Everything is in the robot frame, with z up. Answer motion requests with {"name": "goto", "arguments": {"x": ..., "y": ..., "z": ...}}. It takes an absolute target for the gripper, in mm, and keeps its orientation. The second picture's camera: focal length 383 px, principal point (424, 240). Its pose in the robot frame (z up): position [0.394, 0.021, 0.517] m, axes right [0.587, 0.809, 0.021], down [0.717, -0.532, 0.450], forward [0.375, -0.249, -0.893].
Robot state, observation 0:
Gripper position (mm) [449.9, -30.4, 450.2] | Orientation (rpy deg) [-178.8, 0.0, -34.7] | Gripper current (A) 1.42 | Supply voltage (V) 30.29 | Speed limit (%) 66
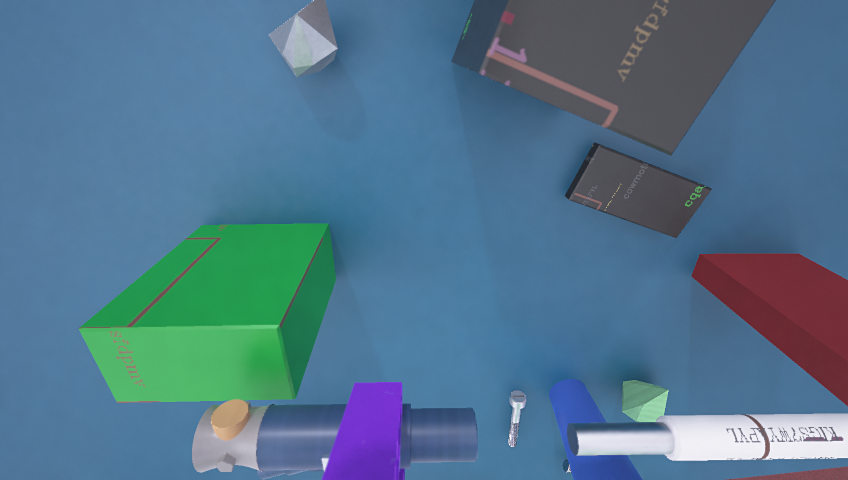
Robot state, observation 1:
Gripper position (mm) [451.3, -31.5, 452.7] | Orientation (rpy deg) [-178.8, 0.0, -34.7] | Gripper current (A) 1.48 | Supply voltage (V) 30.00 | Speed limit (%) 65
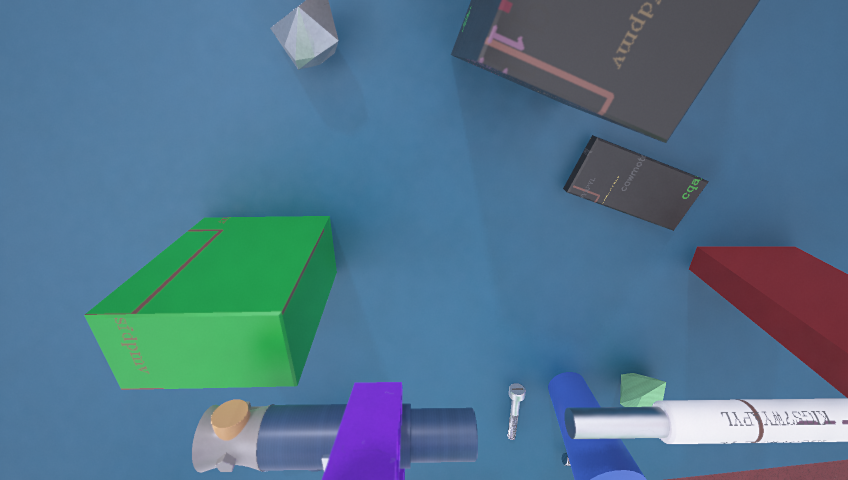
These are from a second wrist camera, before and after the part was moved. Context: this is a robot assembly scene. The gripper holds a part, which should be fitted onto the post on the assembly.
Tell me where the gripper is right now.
[451.3, -31.5, 452.7]
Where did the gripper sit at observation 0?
[449.9, -30.4, 450.2]
